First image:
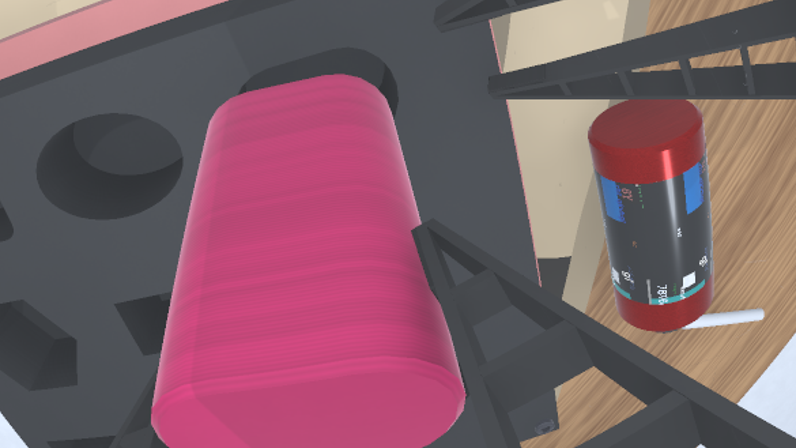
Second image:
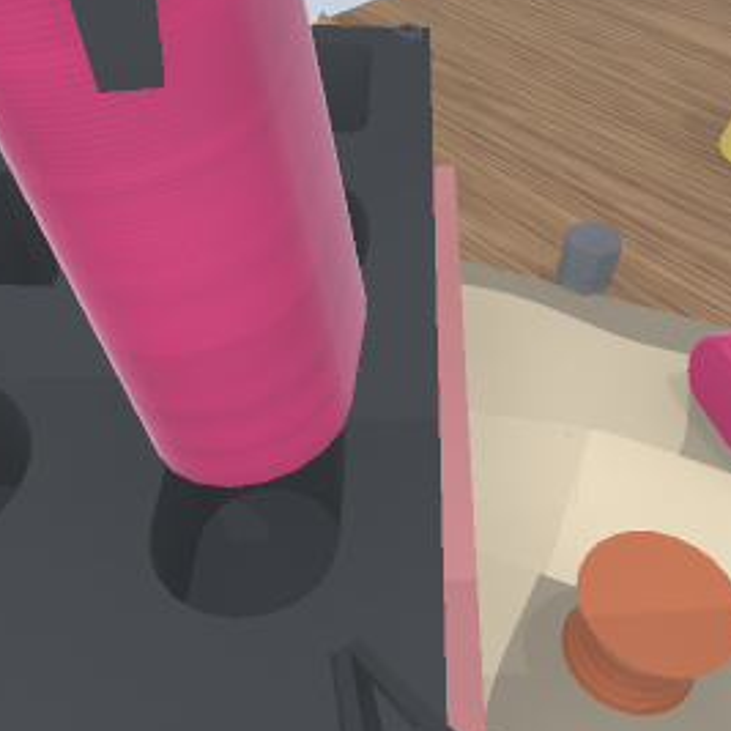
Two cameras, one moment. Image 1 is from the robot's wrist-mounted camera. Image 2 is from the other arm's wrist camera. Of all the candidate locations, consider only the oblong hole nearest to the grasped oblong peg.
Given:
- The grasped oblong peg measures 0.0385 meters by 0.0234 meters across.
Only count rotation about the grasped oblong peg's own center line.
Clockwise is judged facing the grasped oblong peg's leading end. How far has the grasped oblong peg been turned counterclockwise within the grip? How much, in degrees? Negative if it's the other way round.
+17.3
